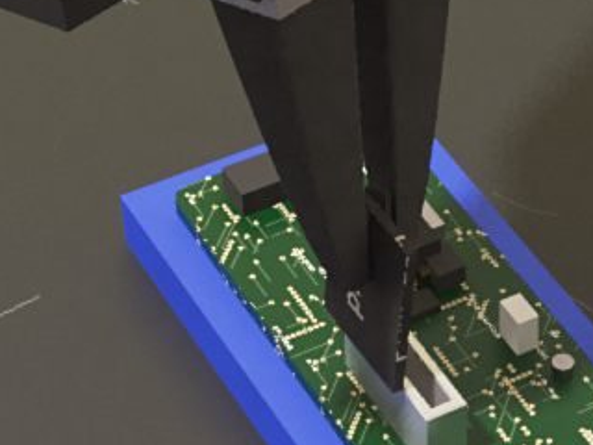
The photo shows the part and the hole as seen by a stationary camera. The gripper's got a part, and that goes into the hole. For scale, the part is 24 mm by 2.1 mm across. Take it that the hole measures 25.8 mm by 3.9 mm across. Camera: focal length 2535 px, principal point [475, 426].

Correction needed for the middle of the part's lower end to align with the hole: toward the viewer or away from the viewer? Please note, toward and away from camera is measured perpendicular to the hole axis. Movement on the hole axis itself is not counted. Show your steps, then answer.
Lower end at [362, 348], hole at [404, 355]
Gap along the axis ≈ 0.4 mm
Pushed straight in, it lands at [362, 350]
Its miss has a component of 6.4 px away from the viewer
Scale that way ≈ 4.15 px/mm
Offset = 6.4 / 4.15 = 1.5 mm
Final answer: Toward

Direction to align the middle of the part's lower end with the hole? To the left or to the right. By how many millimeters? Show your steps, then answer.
Lower end at [362, 348], hole at [404, 355]
Gap along the axis ≈ 0.4 mm
Pushed straight in, it lands at [362, 350]
Its miss has a component of 41.6 px to the left
Scale that way ≈ 5.77 px/mm
Offset = 41.6 / 5.77 = 7.2 mm
Final answer: Right, 7.2 mm

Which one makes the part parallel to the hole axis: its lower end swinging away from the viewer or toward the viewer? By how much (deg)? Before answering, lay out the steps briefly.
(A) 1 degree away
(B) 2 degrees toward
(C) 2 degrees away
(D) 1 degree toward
If it were straight, the part would be seen about 44° from end-on
It's seen about 46° from end-on
Its tail end leans 46 - 44 = 2° away from the viewer, so its lower end points toward the viewer
Final answer: C

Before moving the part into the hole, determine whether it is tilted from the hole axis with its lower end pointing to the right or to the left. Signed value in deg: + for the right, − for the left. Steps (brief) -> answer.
Lower end at [362, 348]
30 mm back along its center line: [374, 217]
If it were straight, that would be at [358, 221]
The difference has a component of 15.7 px to the right
At about 6.07 px/mm, that's 15.7 / 6.07 = 2.6 mm
Its tail end leans asin(2.6 / 30) = 5° that way, so its lower end points to the left
Final answer: -5

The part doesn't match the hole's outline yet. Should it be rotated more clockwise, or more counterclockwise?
It should be rotated more clockwise.

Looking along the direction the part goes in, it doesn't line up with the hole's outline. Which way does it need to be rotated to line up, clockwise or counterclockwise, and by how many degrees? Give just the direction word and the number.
clockwise 2

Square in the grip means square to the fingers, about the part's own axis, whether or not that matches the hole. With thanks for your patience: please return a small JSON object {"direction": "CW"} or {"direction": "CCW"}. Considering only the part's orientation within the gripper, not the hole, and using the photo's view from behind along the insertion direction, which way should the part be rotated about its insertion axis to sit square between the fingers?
{"direction": "CCW"}

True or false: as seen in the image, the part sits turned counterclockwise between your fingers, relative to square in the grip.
False
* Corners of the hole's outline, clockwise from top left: [359, 313], [378, 305], [451, 399], [431, 407]
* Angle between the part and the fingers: 12 degrees
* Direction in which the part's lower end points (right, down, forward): [-0.10, 0.70, 0.71]
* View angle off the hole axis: 44 degrees
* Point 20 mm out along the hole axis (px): [403, 272]
